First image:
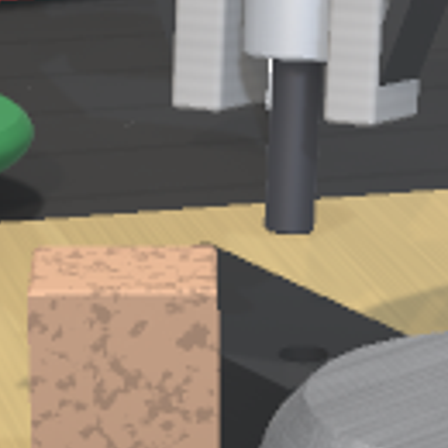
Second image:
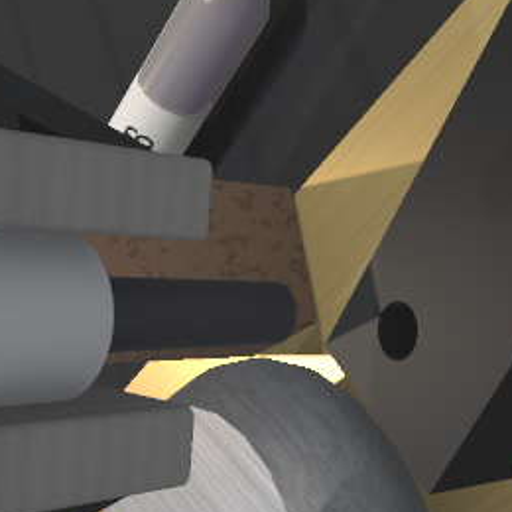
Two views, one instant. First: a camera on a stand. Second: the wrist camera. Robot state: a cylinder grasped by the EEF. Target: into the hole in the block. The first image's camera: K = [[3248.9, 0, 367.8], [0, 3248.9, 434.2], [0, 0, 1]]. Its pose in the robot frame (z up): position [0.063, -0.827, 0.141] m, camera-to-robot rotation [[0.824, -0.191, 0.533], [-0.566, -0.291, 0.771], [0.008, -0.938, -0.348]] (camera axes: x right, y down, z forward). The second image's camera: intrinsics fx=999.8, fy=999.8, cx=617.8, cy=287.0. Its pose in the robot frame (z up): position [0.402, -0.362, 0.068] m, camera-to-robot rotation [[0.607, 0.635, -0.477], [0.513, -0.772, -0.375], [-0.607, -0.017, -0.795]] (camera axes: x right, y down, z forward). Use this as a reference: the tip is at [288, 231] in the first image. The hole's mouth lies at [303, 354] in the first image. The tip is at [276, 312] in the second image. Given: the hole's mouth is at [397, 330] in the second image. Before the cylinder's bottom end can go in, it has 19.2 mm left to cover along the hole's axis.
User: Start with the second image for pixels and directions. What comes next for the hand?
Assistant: Tilt the cylinder's rear end 9° away from the viewer, pivoting on its tip. Shift the cylinder 2.5 mm toward the bottom of the picture and 0.8 mm away from the viewer. Then guide it straight in.
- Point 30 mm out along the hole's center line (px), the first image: [303, 165]
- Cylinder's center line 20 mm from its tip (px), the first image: [295, 100]
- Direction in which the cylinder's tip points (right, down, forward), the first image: [-0.05, 0.98, 0.20]
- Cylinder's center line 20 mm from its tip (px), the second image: [125, 314]
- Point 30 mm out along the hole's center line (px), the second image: [187, 335]
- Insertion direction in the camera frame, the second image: [0.61, 0.02, 0.79]
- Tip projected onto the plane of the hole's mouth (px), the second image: [401, 312]
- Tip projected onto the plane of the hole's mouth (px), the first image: [289, 351]
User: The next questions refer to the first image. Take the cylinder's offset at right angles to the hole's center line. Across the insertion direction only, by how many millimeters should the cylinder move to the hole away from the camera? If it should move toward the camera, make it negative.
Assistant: -1.4 mm
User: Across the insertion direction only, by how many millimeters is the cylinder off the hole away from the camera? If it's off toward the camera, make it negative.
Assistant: +1.4 mm
